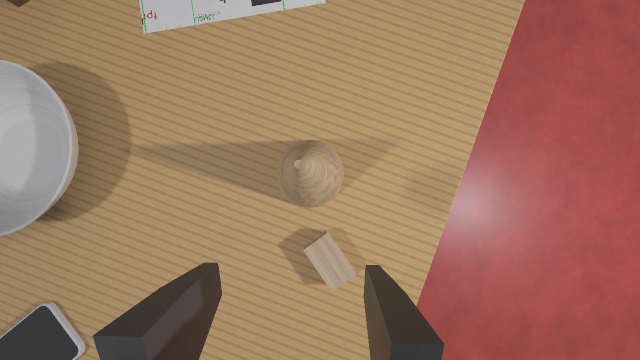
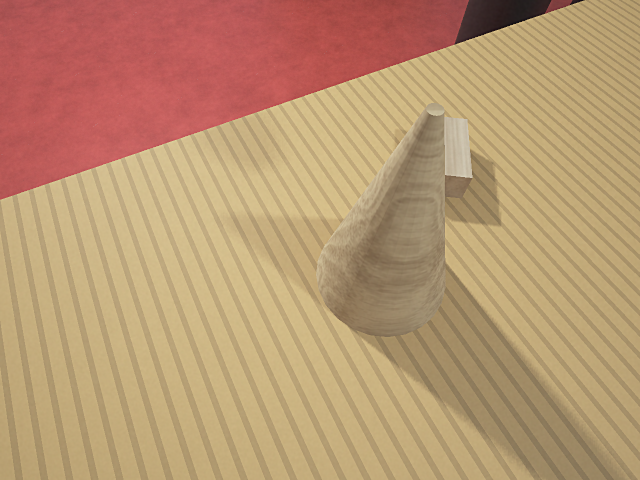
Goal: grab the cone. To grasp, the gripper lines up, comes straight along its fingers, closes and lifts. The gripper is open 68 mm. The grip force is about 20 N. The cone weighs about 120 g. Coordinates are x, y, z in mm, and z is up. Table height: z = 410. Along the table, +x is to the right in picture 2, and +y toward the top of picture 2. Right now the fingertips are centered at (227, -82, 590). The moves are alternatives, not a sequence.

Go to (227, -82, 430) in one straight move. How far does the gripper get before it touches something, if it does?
All the way

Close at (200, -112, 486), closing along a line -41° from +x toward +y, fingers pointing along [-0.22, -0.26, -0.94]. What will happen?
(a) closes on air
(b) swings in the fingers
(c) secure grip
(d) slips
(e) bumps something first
d

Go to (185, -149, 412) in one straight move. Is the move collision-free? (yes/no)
no

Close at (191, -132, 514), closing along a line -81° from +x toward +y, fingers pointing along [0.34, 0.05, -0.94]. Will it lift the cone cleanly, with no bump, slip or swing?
Yes.

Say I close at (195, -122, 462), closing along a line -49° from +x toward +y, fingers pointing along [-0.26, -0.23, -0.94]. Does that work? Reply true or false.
true

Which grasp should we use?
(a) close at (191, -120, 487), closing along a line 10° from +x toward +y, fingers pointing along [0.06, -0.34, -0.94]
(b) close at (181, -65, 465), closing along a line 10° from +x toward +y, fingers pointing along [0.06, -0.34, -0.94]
(a)

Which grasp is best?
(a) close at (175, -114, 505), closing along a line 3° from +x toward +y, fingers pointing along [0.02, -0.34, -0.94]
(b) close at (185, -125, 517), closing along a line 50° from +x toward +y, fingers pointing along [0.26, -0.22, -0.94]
(b)

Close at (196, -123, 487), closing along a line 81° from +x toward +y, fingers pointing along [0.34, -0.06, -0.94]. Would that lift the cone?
Yes.

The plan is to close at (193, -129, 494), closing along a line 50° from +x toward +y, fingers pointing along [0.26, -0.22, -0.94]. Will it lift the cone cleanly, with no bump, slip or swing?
Yes.
